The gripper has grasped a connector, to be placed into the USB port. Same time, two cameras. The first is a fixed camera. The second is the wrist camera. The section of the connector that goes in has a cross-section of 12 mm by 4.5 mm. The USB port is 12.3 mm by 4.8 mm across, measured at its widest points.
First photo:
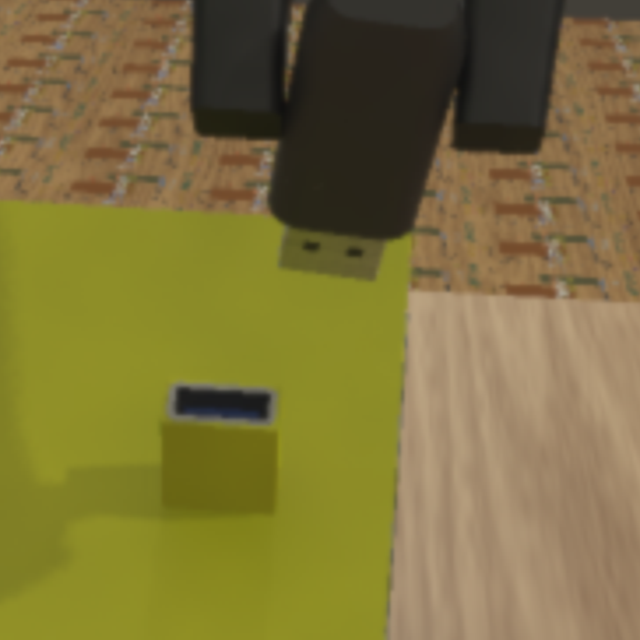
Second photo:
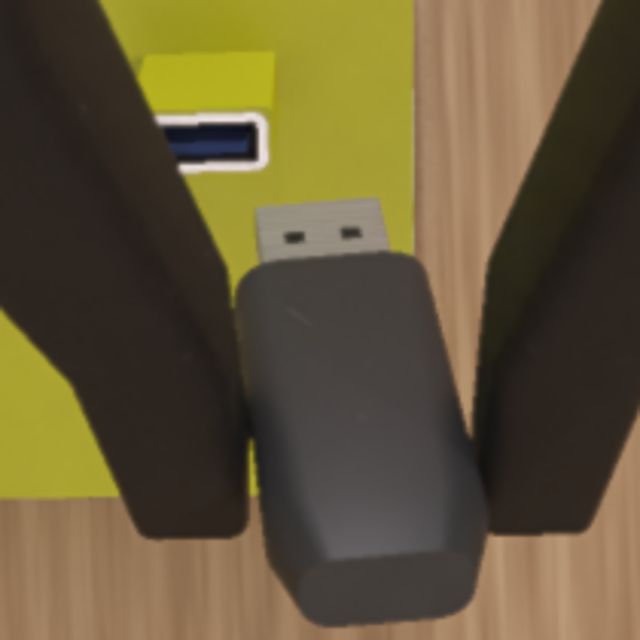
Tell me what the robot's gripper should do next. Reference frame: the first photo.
Tilt the connector's rear end 6 degrees to the left and 11 degrees away from the viewer, pivoting on its tip. Shift the connector 0.0128 m to the left and 0.0014 m toward the viewer. Then slide it straight in.
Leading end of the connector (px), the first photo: [328, 260]
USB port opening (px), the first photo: [222, 403]
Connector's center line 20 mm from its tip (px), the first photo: [352, 162]
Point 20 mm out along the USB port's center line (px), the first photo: [222, 295]
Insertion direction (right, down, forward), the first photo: [0.04, 0.60, 0.80]
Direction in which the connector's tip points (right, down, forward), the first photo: [-0.05, 0.44, 0.90]
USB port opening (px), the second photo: [202, 143]
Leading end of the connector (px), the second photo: [316, 219]
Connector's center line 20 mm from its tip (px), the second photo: [341, 349]
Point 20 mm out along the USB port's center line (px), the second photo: [190, 221]
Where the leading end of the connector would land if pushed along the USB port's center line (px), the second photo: [318, 121]
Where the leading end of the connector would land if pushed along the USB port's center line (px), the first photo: [320, 398]
